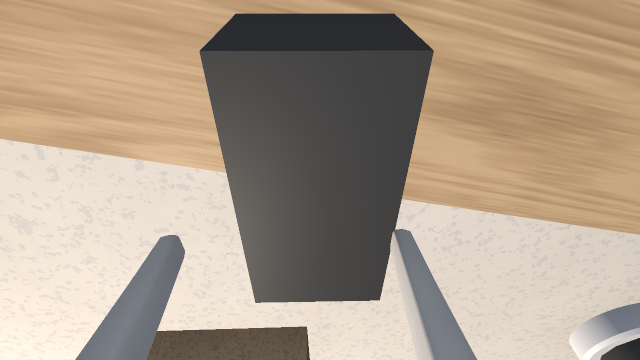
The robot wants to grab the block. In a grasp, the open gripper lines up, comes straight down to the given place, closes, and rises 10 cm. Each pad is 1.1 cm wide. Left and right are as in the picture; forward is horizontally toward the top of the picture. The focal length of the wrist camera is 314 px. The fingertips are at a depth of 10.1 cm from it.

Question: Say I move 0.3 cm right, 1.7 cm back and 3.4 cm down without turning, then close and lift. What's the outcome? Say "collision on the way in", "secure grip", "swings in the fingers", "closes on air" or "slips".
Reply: collision on the way in

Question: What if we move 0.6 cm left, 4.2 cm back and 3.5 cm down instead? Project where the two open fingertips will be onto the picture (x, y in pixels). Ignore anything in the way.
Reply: (216, 246) and (353, 243)

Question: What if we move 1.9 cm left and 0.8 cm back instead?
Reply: (132, 260) and (333, 255)

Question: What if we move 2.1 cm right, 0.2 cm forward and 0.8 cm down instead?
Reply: (250, 221) and (448, 216)

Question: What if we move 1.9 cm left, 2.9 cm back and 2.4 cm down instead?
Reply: (174, 247) and (328, 243)

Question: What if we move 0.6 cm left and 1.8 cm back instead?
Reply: (179, 278) and (367, 273)

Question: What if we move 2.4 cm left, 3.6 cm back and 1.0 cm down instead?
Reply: (153, 284) and (315, 279)

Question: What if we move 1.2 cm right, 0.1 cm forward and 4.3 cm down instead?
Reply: (242, 164) and (399, 160)

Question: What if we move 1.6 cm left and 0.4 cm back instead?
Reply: (137, 253) and (342, 248)
